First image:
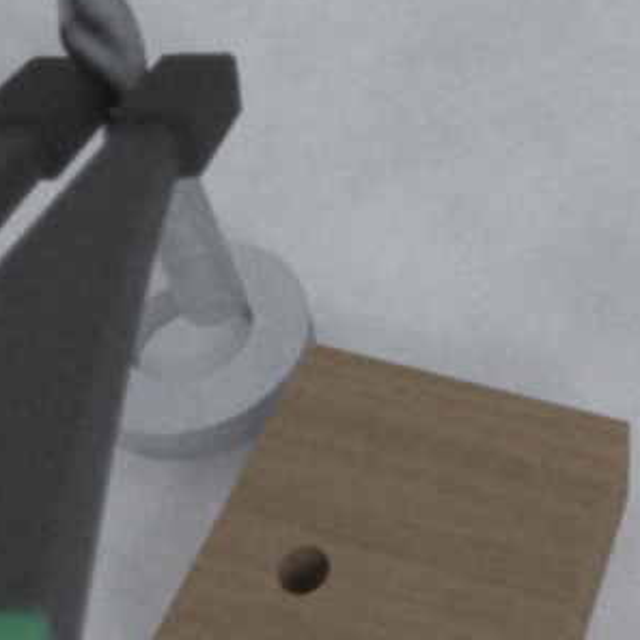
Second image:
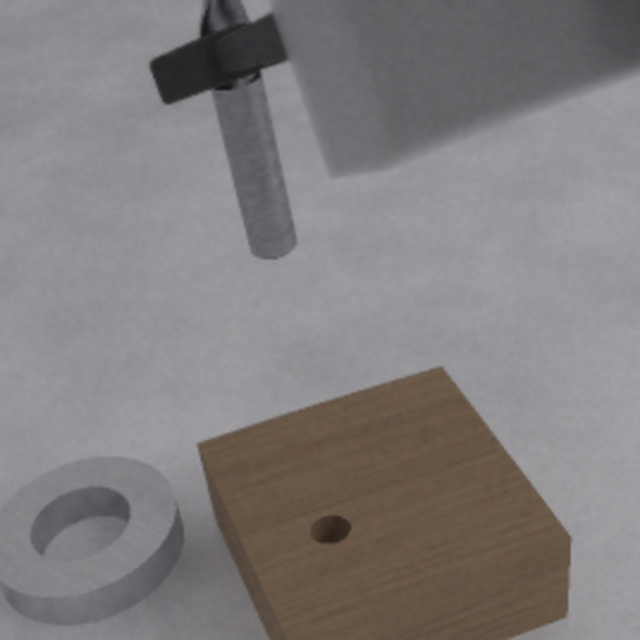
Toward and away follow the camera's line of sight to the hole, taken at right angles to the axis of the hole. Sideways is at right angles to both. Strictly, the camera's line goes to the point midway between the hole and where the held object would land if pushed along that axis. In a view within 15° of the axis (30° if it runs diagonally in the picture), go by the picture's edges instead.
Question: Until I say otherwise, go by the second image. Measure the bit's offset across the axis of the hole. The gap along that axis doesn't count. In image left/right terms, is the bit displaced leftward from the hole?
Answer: Yes
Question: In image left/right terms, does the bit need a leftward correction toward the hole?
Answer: No
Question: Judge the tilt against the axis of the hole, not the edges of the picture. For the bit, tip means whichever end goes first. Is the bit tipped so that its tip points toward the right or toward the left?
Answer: Its tip points toward the right.
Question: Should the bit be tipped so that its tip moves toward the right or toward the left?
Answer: Its tip should move toward the left.
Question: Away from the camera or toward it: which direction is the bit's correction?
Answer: Toward the camera.
